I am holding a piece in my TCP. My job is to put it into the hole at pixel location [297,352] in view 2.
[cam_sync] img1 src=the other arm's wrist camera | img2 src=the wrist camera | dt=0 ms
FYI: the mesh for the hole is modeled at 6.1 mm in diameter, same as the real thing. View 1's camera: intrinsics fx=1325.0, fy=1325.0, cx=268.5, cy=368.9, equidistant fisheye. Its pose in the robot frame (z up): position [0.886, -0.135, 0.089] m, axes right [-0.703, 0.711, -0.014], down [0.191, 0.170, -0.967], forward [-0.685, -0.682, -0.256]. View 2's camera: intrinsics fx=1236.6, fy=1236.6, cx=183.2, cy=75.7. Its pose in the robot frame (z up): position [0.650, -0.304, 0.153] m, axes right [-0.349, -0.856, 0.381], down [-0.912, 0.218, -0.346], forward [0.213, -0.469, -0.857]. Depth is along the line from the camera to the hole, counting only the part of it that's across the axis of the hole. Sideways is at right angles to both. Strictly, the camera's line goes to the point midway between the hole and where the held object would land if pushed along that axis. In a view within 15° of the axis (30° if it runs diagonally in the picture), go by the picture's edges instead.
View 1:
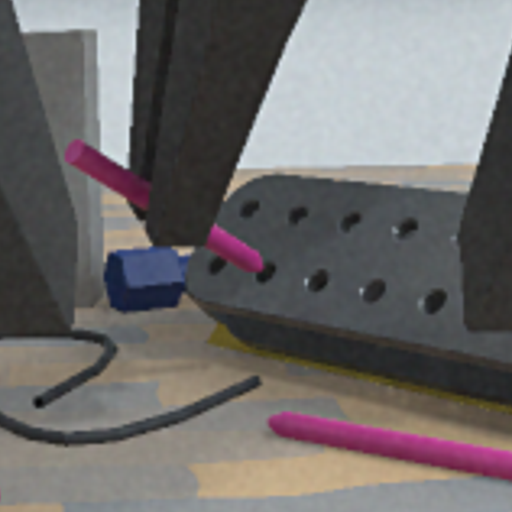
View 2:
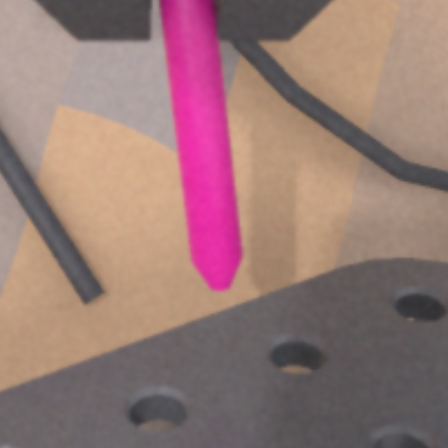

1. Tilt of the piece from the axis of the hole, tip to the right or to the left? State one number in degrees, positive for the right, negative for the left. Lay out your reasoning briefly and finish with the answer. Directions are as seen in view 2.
Tip at [220, 286]
30 mm back along its center line: [189, 23]
If it were straight, that would be at [224, 36]
The difference has a component of 37.5 px to the left
At about 9.78 px/mm, that's 37.5 / 9.78 = 3.8 mm
Its rear end leans asin(3.8 / 30) = 7° that way, so its tip points to the right
Answer: +7
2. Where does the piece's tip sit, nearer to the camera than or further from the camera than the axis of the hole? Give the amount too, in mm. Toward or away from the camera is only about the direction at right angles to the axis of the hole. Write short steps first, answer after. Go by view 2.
View 2: tip at [220, 286], hole at [297, 352]
View 1: tip at [259, 267], hole at [264, 272]
Let g be the gap along the axis, d the offset away from view 2's camera, and s the offset to the right in view 2
s ≈ -8.8 mm
In view 2 it looks 6.6 mm out along the axis: 0.79 g + 0.61 d + 0.02 s = 6.6
In view 1 it looks 0.0 mm across the axis (right is positive): -0.99 d + 0.17 s = 0.0
Solving: g = 9.7 mm, d = -1.5 mm
Answer: Nearer, 1.5 mm
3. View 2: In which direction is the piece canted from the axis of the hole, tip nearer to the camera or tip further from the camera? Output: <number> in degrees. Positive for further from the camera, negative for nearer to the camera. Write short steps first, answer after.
If it were straight, the piece would be seen about 55° from end-on
It's seen about 65° from end-on
Its rear end leans 65 - 55 = 10° further from the camera, so its tip points nearer to the camera
Answer: -10
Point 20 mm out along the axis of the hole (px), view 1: [222, 227]
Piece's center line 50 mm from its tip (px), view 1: [124, 182]
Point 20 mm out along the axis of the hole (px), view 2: [304, 201]
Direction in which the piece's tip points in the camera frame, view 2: [0.12, 0.96, 0.26]
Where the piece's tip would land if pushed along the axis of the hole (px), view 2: [219, 357]
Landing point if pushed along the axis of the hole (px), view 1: [279, 288]
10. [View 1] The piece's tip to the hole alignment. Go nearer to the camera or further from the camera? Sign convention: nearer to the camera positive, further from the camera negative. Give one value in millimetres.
-9.0
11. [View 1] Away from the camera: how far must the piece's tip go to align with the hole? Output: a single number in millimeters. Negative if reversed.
+9.0
